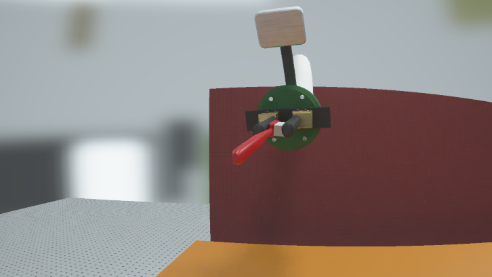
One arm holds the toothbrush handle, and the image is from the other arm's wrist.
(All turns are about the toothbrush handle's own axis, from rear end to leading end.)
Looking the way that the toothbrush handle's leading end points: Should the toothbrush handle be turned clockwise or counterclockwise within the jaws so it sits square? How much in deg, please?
clockwise, 8°

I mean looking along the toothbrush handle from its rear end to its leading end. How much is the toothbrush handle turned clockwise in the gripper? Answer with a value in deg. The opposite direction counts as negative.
-8

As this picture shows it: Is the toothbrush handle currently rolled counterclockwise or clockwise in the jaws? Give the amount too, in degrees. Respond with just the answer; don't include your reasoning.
clockwise, 8°
